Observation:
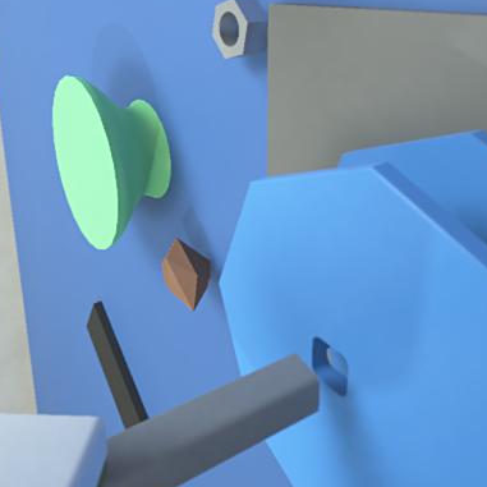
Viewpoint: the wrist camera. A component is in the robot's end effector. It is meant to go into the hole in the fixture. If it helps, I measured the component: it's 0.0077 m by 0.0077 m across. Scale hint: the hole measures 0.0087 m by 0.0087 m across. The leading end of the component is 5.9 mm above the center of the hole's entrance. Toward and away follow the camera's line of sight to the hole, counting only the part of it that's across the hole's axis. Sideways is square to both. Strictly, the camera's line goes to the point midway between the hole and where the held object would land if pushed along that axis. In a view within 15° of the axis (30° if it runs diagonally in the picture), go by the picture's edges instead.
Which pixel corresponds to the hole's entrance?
(329, 366)

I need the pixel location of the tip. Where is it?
(305, 381)

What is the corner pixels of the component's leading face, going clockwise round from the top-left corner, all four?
(292, 349), (319, 378), (319, 415), (292, 384)

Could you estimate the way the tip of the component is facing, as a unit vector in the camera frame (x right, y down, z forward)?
[0.87, -0.17, 0.45]

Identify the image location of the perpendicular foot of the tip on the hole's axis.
(304, 381)

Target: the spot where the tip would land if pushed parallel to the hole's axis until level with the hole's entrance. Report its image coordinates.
(329, 366)

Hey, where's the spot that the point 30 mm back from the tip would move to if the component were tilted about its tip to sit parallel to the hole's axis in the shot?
(146, 481)

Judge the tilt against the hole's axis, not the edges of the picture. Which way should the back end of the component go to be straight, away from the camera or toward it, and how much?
Toward the camera, 5 degrees.

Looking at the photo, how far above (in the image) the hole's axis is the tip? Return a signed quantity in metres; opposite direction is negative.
-0.0001

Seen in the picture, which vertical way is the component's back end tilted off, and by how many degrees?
Up, 5°
